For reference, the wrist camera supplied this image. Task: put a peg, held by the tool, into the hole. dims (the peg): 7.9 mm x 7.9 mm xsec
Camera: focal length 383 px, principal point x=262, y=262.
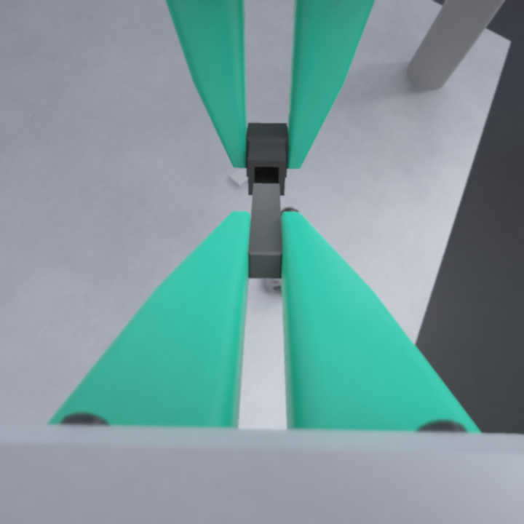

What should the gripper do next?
It's lined up and straight, so slide it straight in.

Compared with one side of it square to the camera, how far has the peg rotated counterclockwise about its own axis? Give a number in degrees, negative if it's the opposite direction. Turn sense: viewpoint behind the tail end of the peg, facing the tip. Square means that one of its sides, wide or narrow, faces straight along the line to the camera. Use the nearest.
0
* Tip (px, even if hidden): x=266, y=194
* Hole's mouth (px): x=266, y=178
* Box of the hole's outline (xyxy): [254, 166, 279, 189]
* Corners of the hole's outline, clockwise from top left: x=254, y=166, x=279, y=166, x=278, y=189, x=254, y=189
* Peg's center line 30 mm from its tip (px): x=265, y=249
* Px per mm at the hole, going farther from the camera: 2.8
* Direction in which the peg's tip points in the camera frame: [0.02, -0.59, 0.81]
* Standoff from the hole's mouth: 12.1 mm
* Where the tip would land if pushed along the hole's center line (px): x=266, y=178
